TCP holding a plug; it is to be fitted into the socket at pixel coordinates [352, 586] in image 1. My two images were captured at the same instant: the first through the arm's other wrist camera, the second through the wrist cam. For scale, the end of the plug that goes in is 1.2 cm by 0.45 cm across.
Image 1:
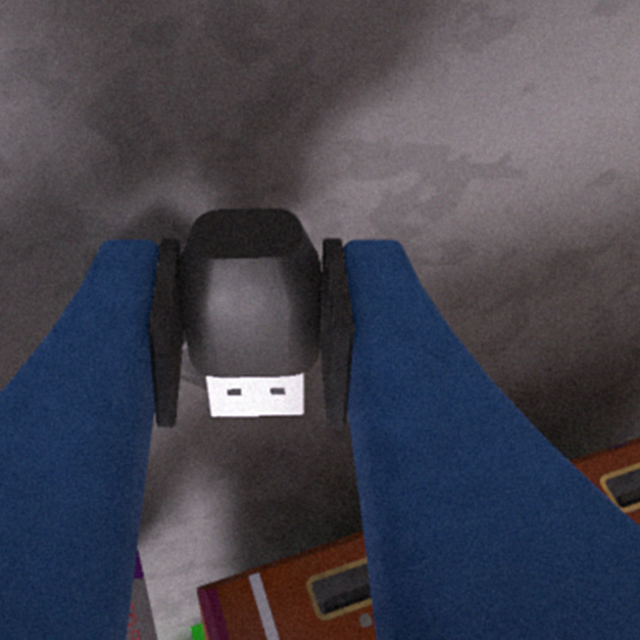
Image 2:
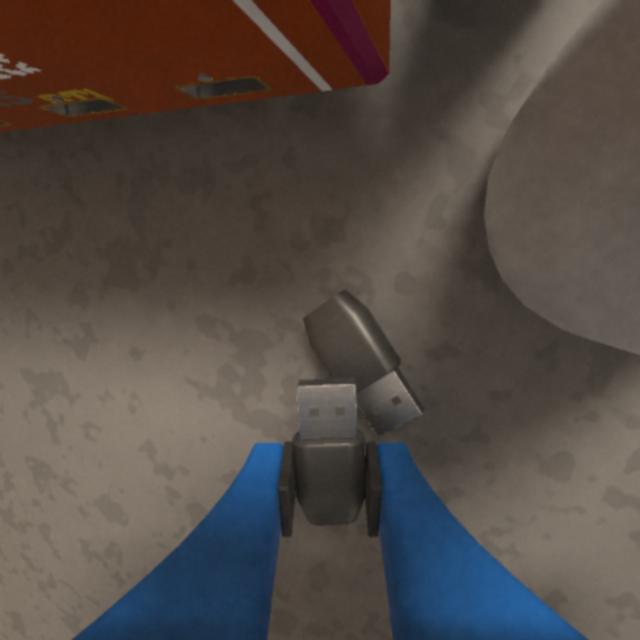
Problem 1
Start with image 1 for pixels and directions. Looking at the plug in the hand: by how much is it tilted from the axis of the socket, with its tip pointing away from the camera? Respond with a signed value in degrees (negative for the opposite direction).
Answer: -2
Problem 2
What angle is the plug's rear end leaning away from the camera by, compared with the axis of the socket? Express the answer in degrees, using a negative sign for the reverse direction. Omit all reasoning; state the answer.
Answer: +2
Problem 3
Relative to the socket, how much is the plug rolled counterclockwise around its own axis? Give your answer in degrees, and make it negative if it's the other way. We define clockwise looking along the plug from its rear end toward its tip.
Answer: -18
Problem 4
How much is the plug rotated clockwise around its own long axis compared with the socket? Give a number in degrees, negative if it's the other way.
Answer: +18
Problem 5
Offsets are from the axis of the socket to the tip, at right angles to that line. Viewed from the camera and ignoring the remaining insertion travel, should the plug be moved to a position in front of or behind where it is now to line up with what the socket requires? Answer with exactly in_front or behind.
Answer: in_front
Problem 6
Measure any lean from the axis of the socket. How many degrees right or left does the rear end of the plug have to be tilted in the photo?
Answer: 2° right.
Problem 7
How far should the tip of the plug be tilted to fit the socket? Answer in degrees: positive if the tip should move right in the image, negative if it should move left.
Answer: -2°
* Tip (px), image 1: (257, 399)
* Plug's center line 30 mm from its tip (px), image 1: (247, 248)
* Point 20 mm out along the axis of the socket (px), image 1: (361, 539)
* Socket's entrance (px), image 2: (223, 88)
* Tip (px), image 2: (326, 381)
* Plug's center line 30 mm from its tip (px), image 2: (331, 506)
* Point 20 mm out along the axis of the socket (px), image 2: (234, 225)
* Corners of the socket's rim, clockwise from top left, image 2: (178, 87), (252, 76), (268, 88), (197, 98)
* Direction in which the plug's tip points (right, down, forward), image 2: [-0.04, -0.94, -0.34]
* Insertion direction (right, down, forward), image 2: [-0.02, -0.95, -0.31]
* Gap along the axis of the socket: 0.0499 m
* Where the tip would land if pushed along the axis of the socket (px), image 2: (320, 99)
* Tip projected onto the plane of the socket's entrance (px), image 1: (260, 546)
